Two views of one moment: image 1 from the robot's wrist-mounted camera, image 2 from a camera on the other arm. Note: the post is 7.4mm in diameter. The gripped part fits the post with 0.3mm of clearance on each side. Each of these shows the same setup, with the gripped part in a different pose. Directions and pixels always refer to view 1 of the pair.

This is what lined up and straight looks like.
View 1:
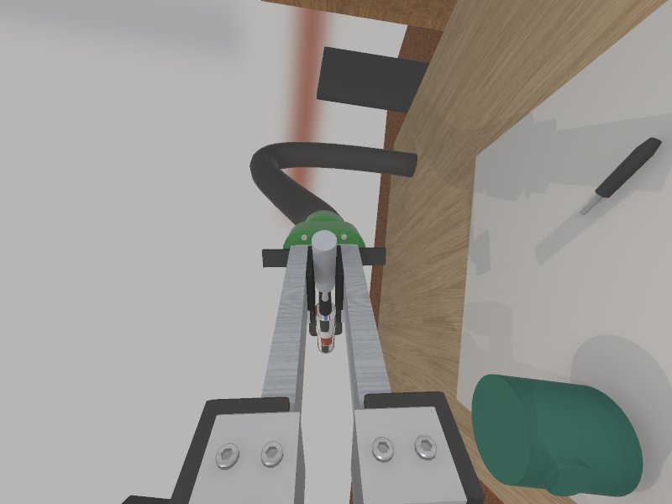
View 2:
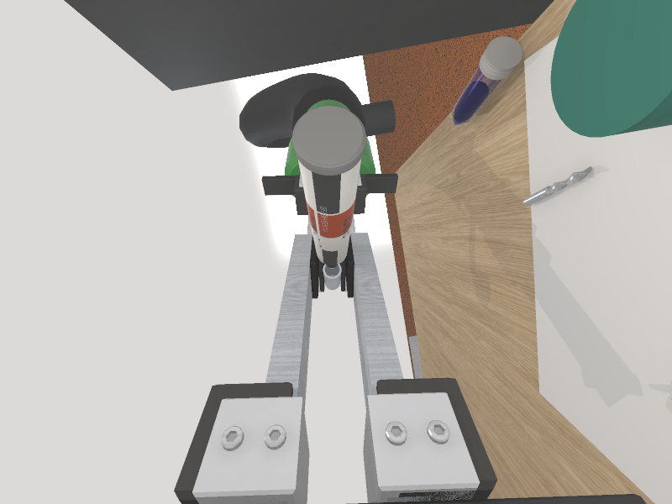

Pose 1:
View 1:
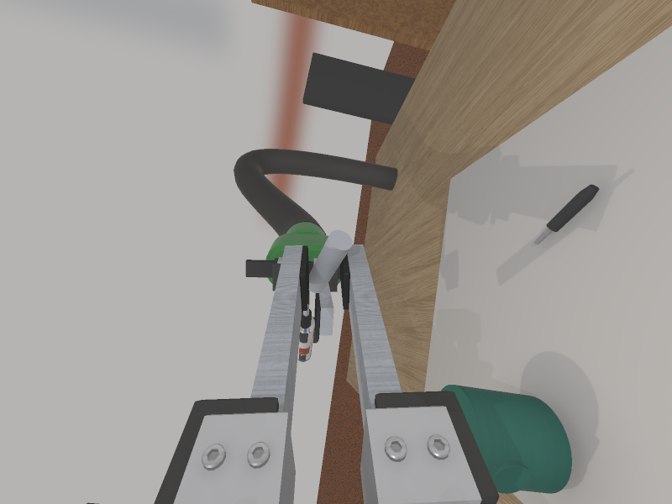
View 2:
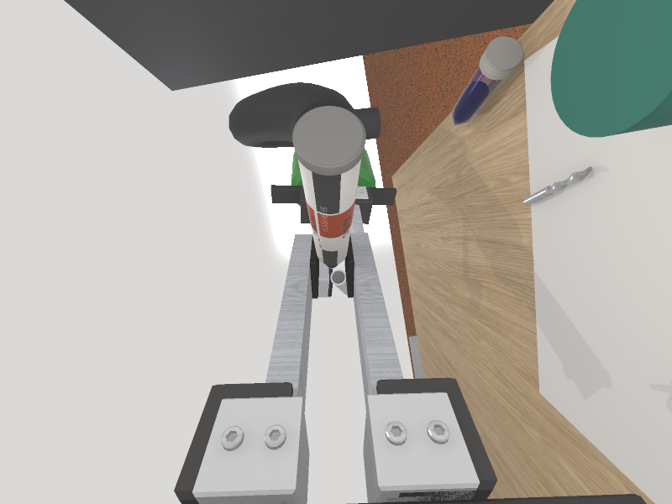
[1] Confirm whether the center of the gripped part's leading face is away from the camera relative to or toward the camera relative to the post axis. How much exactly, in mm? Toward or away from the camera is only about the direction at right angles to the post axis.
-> away, 0.4 mm

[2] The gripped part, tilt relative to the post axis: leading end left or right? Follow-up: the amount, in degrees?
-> left, 12.4 degrees
